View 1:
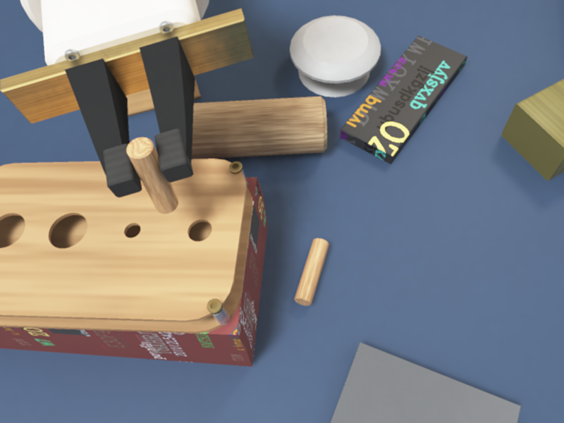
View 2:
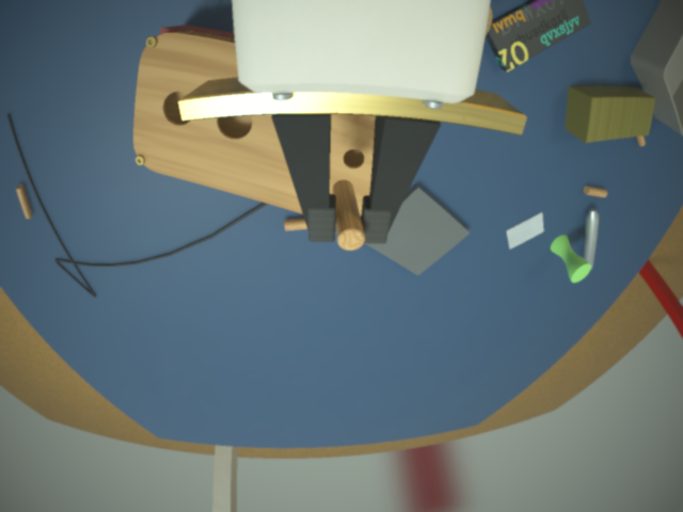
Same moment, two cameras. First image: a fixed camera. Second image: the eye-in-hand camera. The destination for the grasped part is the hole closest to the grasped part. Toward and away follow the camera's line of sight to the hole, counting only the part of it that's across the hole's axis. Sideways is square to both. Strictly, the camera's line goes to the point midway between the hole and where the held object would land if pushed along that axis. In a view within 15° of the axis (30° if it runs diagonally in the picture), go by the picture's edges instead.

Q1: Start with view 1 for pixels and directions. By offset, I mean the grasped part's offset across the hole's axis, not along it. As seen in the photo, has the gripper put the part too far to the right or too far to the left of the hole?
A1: It has put it too far to the left.

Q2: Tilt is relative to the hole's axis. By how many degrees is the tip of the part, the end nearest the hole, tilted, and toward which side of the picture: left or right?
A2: 4° to the left

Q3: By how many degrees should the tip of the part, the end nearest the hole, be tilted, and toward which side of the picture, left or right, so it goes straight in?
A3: 4° to the right

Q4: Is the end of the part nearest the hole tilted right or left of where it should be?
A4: left
